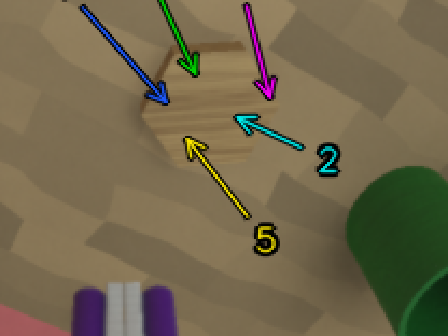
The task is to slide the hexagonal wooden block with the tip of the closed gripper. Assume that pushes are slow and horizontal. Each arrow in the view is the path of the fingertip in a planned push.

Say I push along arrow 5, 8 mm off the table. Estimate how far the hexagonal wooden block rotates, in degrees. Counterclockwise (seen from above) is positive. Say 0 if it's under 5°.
-18
